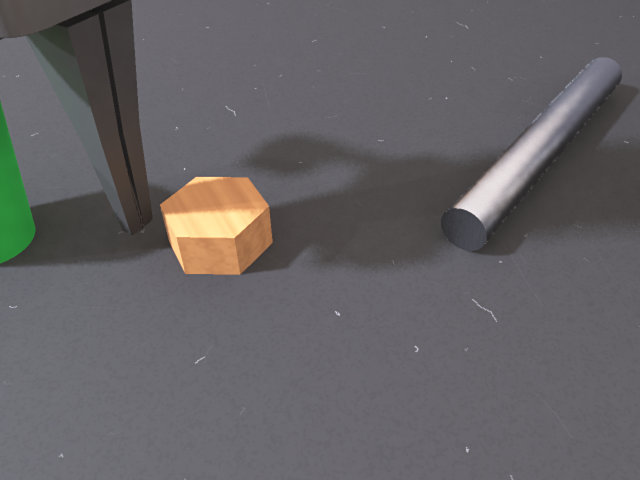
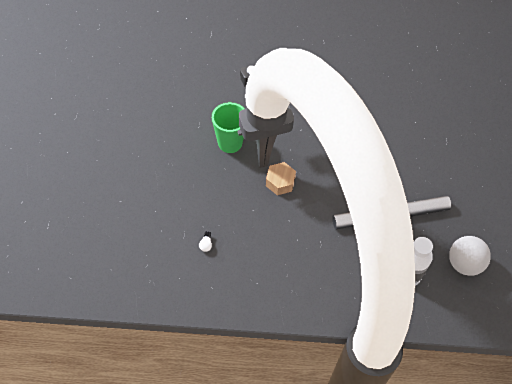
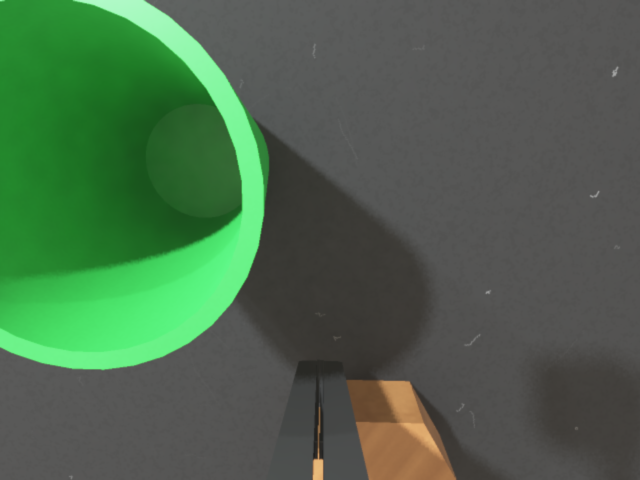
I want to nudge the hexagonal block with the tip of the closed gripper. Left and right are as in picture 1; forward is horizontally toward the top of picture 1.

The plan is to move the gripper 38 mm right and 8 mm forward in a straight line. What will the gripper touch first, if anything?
The hexagonal block
